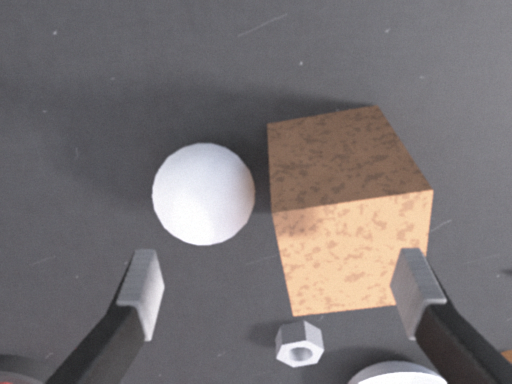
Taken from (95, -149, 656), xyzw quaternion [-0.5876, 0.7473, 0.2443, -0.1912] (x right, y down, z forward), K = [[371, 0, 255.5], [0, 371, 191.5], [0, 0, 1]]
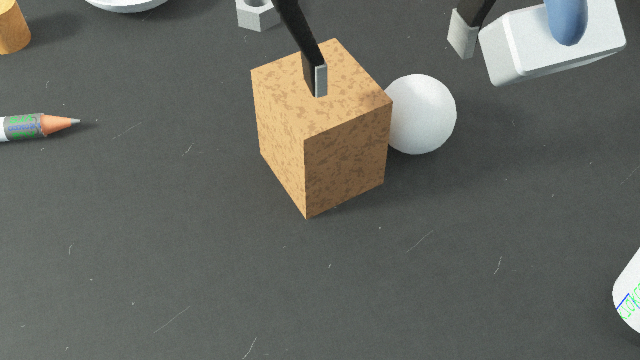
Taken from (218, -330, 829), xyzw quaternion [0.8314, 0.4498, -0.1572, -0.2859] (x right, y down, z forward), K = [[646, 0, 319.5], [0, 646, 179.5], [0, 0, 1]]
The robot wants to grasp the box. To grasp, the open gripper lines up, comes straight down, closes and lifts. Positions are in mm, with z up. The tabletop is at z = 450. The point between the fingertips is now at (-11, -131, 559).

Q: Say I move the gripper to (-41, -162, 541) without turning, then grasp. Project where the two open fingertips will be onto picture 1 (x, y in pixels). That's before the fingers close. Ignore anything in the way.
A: (258, 273) and (453, 271)

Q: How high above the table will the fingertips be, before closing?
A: 91 mm

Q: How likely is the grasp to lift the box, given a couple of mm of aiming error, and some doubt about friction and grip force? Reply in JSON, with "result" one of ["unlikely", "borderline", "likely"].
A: {"result": "unlikely"}

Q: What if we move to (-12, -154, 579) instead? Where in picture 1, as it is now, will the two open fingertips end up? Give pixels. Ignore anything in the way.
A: (212, 305) and (483, 303)

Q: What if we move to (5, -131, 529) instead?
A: (161, 191) and (372, 189)
